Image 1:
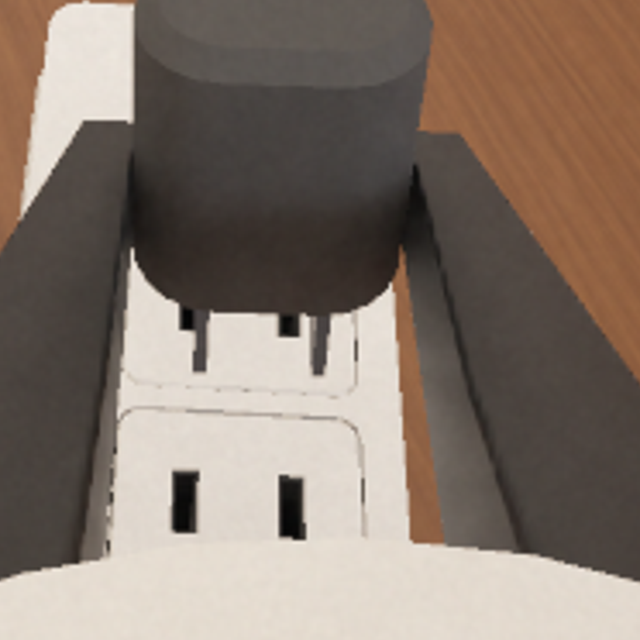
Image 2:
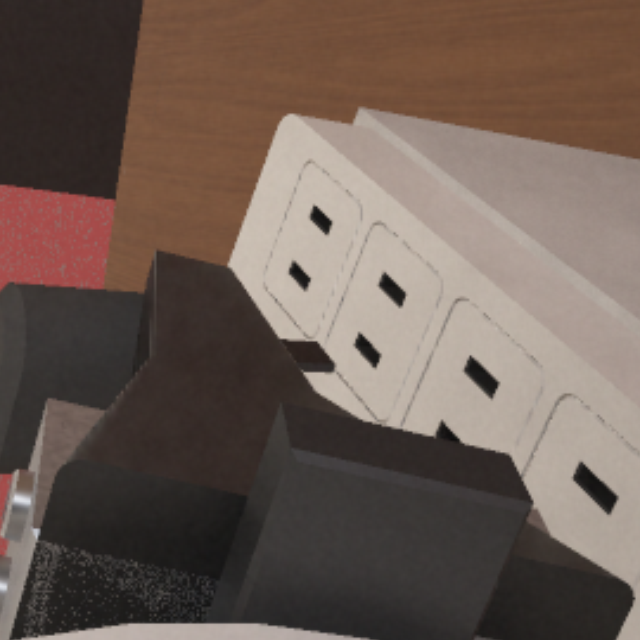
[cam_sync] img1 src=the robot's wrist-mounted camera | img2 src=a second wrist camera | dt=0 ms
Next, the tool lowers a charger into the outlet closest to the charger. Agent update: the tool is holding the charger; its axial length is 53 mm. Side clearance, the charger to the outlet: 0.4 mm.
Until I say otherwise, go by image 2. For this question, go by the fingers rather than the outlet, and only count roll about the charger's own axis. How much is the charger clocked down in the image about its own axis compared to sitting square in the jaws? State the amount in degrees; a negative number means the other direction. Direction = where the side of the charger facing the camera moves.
0

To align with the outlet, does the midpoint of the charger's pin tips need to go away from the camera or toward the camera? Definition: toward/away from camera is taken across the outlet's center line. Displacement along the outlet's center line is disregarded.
toward

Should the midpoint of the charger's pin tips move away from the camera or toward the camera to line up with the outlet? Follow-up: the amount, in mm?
toward, 1.9 mm

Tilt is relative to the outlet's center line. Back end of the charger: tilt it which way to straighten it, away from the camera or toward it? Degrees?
Toward the camera, 3°

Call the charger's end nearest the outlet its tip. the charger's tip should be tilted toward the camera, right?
no

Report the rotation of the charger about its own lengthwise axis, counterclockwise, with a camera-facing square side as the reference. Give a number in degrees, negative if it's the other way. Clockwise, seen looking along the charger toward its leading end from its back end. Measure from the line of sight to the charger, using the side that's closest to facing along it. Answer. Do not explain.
-33
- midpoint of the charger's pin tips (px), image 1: (258, 352)
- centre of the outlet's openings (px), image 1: (238, 503)
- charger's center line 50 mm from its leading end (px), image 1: (282, 21)
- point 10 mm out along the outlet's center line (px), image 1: (245, 458)
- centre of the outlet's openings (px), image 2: (466, 410)
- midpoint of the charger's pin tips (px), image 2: (314, 392)
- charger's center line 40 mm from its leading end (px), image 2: (69, 381)
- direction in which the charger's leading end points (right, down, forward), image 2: [0.92, 0.12, 0.36]
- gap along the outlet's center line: 28.0 mm
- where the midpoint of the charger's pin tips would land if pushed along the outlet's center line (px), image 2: (458, 402)
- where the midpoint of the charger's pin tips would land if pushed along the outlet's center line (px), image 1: (237, 486)

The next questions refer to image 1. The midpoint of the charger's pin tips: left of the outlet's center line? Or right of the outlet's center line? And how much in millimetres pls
left, 0.4 mm
